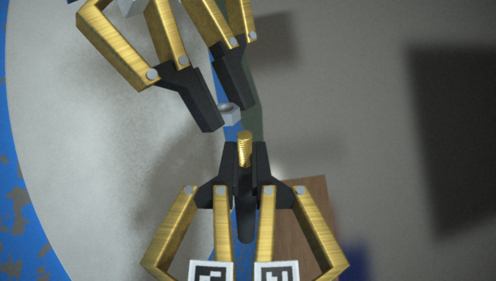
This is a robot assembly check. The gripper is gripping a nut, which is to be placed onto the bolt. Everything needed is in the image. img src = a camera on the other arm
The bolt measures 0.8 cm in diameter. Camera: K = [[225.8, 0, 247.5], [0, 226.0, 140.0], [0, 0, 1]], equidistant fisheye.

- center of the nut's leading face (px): x=226, y=120
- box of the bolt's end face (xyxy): [237, 129, 252, 140]
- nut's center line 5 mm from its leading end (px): x=225, y=111
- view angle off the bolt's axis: 48 degrees
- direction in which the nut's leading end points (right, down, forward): [0.08, 0.82, 0.57]
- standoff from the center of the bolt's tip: 5 mm
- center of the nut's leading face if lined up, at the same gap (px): x=244, y=126
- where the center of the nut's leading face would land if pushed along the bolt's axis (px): x=227, y=128
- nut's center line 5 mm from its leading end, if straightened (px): x=226, y=112
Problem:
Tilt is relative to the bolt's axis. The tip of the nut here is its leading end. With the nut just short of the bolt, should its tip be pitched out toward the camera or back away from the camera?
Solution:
Back away from the camera
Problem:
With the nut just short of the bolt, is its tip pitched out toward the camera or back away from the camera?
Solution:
Out toward the camera
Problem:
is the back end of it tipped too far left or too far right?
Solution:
left
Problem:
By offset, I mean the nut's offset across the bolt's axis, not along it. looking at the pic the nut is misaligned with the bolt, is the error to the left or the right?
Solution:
to the left
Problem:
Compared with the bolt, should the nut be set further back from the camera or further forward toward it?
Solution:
Further forward
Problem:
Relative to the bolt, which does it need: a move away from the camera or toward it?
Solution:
toward
